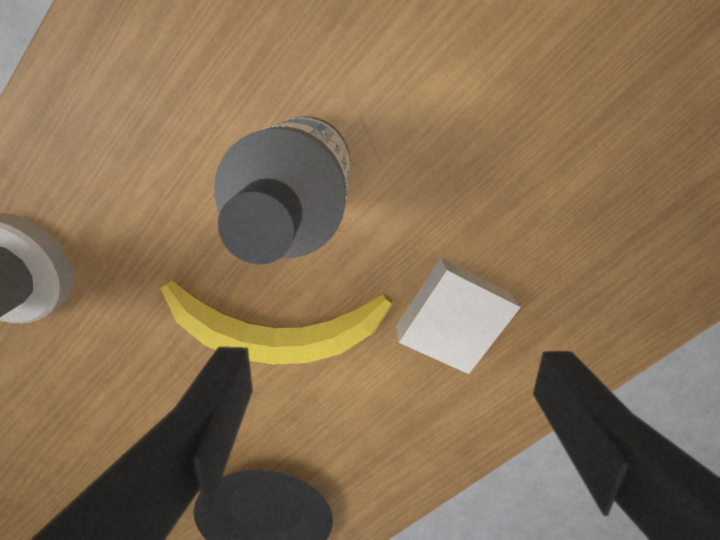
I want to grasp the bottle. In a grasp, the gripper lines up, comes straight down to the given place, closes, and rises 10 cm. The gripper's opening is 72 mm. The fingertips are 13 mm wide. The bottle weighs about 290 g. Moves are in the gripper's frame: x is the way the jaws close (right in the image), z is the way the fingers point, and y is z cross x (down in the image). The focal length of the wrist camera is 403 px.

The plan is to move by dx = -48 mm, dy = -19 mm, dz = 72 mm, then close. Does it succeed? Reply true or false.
true
